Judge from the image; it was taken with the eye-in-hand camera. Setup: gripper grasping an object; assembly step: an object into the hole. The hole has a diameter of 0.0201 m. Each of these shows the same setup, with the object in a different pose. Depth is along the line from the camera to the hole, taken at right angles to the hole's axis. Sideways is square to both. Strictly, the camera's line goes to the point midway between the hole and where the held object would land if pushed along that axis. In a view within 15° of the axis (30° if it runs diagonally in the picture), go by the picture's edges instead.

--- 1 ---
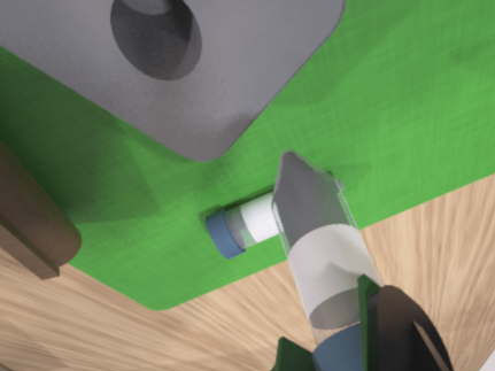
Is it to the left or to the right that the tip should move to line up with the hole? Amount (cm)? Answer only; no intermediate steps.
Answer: Left, 2.26 cm
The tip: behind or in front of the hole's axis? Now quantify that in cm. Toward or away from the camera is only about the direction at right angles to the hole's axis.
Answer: Behind, 2.22 cm
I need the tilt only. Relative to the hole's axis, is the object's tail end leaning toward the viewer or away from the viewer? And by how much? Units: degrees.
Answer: 0°
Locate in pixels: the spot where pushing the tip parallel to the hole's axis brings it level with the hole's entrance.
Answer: (268, 101)
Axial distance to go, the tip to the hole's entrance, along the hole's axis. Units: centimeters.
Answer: 2.34 cm

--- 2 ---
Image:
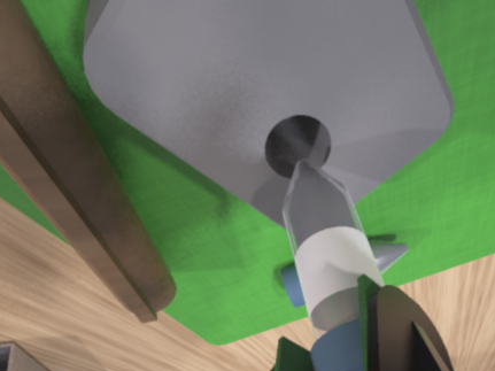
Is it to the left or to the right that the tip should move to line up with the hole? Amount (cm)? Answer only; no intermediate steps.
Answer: 0.00 cm
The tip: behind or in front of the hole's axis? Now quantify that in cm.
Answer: Behind, 0.22 cm
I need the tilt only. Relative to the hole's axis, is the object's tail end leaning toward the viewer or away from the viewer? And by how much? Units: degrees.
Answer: 0°
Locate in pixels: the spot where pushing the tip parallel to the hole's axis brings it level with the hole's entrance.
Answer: (300, 155)
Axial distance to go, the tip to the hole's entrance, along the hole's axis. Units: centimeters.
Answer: 0.46 cm

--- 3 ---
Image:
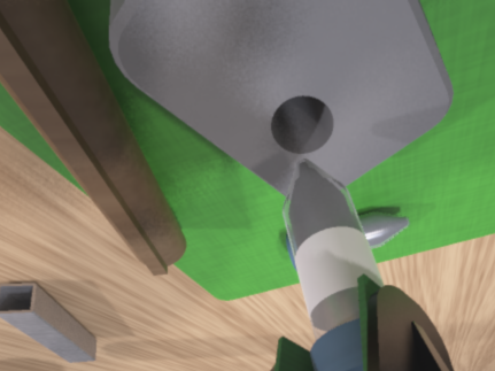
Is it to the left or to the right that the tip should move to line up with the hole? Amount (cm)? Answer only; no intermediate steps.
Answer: Right, 0.18 cm
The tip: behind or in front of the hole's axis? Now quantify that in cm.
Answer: In front, 0.22 cm
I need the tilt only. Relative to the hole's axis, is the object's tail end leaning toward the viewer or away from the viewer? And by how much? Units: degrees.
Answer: Toward, 6°
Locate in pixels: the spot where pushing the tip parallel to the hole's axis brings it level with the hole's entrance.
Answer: (296, 121)
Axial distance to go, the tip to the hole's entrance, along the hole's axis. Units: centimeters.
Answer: 1.79 cm

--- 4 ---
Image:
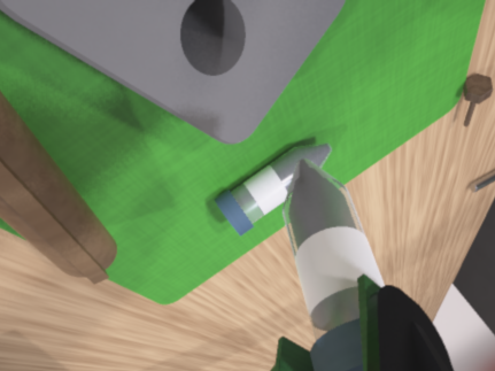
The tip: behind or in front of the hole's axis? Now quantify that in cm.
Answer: Behind, 1.18 cm
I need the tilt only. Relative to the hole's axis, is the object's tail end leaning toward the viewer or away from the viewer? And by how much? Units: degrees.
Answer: Toward, 17°
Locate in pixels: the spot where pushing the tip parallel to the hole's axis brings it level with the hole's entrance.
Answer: (233, 74)
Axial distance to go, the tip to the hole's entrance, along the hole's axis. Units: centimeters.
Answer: 4.27 cm

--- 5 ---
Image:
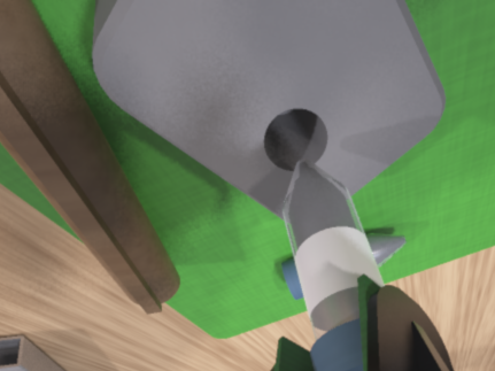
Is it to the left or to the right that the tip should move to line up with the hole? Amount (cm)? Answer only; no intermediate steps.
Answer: 0.00 cm
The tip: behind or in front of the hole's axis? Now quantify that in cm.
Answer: 0.00 cm
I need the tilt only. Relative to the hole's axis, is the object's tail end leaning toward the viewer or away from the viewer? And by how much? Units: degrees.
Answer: 0°
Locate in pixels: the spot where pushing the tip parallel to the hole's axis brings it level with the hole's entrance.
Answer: (296, 142)
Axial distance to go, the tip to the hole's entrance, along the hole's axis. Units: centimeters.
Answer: 1.10 cm

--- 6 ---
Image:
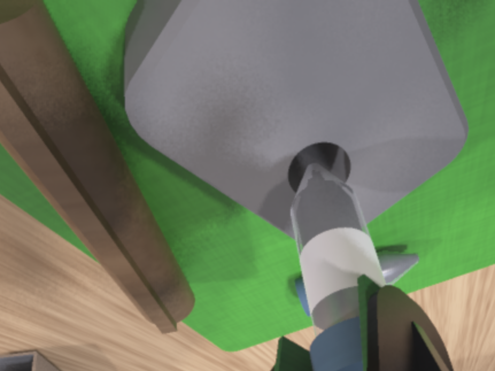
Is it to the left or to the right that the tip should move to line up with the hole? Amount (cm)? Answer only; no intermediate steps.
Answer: Right, 0.14 cm
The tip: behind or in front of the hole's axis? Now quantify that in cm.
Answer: In front, 0.27 cm
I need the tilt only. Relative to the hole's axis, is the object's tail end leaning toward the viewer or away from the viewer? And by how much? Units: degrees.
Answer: Toward, 2°
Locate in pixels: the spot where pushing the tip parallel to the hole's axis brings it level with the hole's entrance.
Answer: (313, 167)
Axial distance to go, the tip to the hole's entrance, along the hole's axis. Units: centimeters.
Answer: 0.13 cm

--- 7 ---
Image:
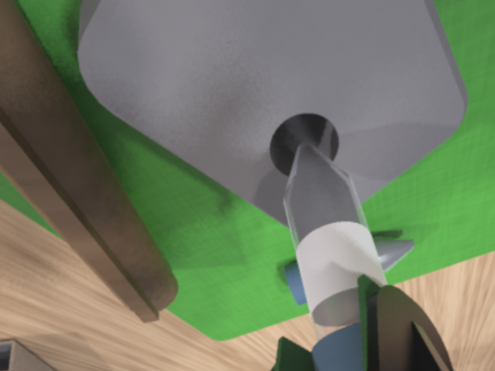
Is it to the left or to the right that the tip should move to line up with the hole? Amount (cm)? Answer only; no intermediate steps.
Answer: Left, 0.01 cm
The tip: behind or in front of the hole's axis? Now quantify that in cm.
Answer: Behind, 0.02 cm
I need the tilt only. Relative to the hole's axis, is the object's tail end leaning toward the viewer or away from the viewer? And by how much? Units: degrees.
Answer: Away, 3°
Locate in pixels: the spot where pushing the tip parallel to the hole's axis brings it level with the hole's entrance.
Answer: (305, 149)
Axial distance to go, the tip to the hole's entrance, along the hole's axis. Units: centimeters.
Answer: 0.03 cm

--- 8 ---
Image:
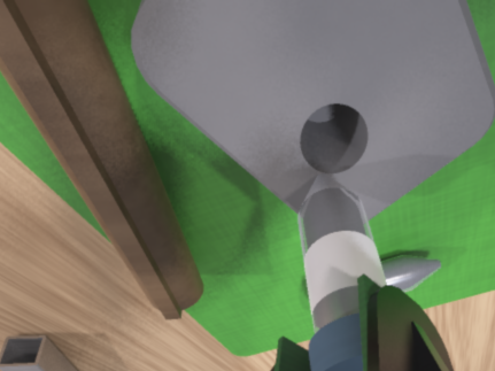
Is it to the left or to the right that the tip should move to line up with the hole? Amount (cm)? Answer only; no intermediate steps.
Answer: Right, 0.61 cm
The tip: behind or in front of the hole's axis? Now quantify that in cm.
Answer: Behind, 0.92 cm
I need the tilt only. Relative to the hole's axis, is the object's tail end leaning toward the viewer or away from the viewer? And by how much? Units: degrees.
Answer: 0°
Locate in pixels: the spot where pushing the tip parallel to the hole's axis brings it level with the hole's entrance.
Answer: (321, 175)
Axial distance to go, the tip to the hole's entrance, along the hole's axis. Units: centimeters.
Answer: 0.27 cm
